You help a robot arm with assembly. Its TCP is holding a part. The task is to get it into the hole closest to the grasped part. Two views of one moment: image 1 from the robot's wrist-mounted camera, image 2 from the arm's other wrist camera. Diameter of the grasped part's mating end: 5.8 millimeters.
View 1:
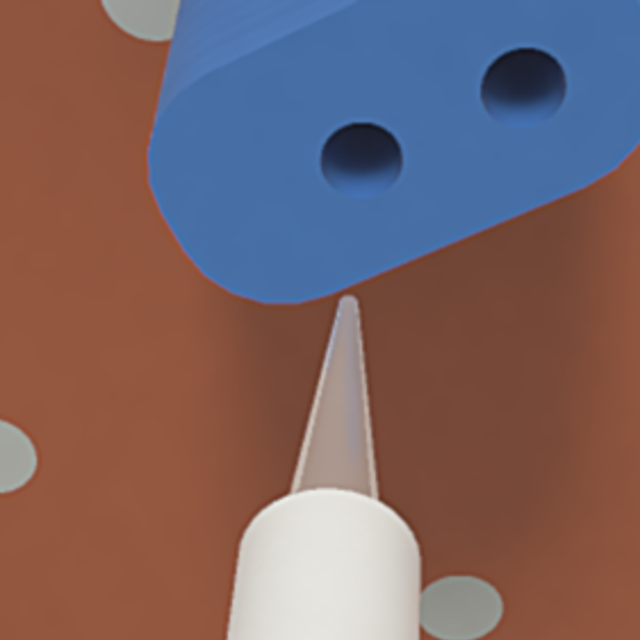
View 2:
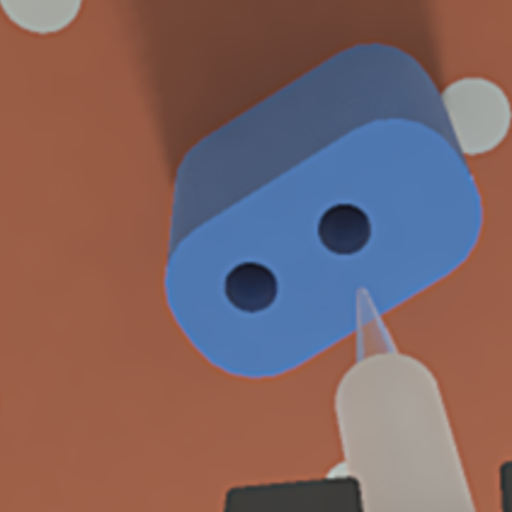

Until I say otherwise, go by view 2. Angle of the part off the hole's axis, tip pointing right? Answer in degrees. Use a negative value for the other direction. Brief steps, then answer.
Tip at (361, 293)
50 mm back along its center line: (412, 505)
If it were straight, that would be at (395, 493)
The difference has a component of 15.2 px right
At about 11.82 px/mm, that's 15.2 / 11.82 = 1.3 mm
Its tail end leans asin(1.3 / 50) = 1° that way, so its tip points left
So: -1
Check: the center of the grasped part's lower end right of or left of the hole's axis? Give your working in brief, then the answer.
Tip at (361, 293), hole at (344, 229)
Gap along the axis ≈ 21.4 mm
Pushed straight in, it lands at (351, 231)
Its miss has a component of 6.2 px right
Scale that way ≈ 8.55 px/mm
Offset = 6.2 / 8.55 = 0.7 mm
So: Right
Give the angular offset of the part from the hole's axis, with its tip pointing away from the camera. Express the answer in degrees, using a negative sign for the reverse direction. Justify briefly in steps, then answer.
If it were straight, the part would be seen about 20° from end-on
It's seen about 21° from end-on
Its tail end leans 21 - 20 = 1° away from the camera, so its tip points towards the camera
So: -1
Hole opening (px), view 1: (361, 160)
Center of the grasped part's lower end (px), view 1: (348, 303)
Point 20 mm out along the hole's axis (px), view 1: (359, 296)
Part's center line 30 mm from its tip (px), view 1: (327, 580)
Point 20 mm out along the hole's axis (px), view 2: (353, 287)
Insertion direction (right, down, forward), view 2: [-0.14, -0.46, 0.88]
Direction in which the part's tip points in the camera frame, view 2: [-0.17, -0.48, 0.86]
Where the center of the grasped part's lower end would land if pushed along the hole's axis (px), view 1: (351, 157)
